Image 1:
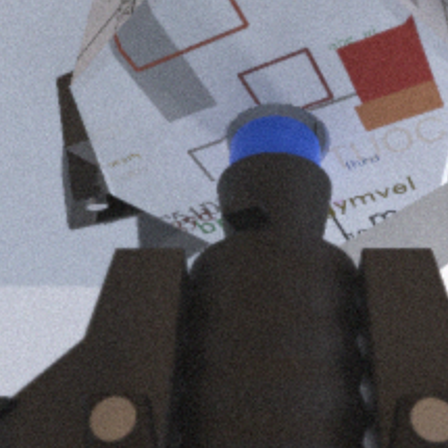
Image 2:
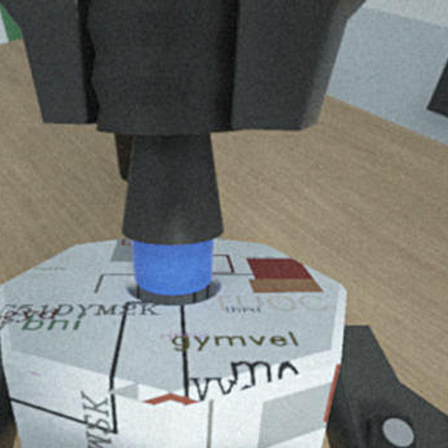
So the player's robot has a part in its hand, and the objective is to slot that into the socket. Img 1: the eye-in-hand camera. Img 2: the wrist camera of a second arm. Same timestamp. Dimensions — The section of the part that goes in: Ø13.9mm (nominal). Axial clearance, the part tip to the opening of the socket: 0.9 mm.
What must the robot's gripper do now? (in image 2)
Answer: It's lined up and straight, so guide it straight in.
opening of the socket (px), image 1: (275, 143)
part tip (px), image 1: (274, 146)
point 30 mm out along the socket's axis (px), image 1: (276, 309)
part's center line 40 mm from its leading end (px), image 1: (272, 386)
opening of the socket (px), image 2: (173, 284)
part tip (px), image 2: (173, 278)
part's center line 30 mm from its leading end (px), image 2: (171, 88)
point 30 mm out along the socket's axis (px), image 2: (173, 95)
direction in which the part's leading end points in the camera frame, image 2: [0.01, 0.89, 0.46]
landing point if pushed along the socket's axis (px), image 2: (173, 283)
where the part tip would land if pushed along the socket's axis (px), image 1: (274, 142)
